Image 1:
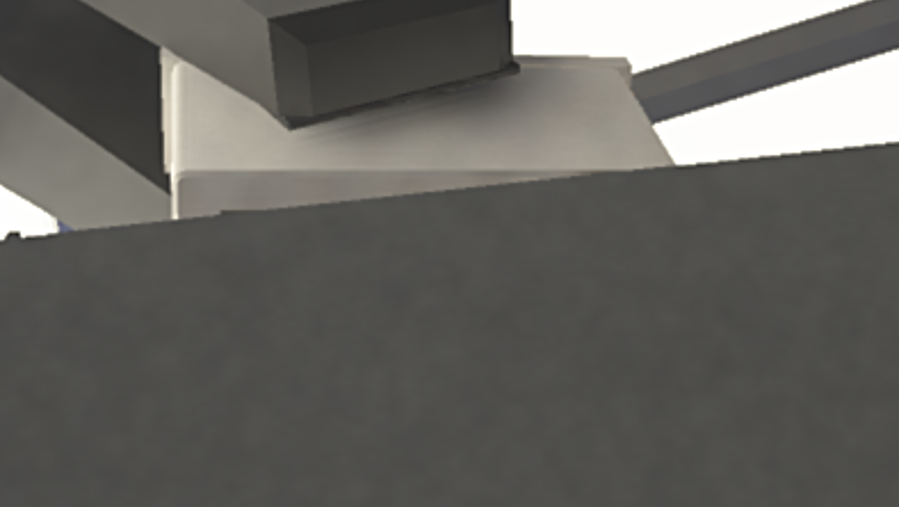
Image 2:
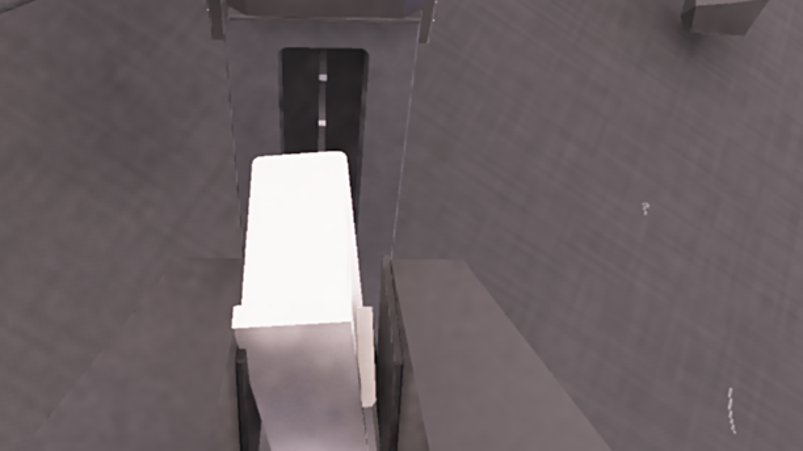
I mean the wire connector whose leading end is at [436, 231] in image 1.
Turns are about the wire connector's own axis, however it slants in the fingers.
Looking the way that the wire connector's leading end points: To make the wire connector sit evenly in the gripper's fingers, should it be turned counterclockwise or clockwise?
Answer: Clockwise
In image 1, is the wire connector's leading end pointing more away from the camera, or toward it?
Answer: Toward
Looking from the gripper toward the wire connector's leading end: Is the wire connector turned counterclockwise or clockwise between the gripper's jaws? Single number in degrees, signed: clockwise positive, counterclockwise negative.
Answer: -6
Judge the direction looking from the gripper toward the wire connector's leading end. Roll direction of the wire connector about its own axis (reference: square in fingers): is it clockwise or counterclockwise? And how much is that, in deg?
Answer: Counterclockwise, 6°
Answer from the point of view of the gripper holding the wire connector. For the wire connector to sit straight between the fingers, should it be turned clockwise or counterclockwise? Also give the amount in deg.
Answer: Clockwise, 6°
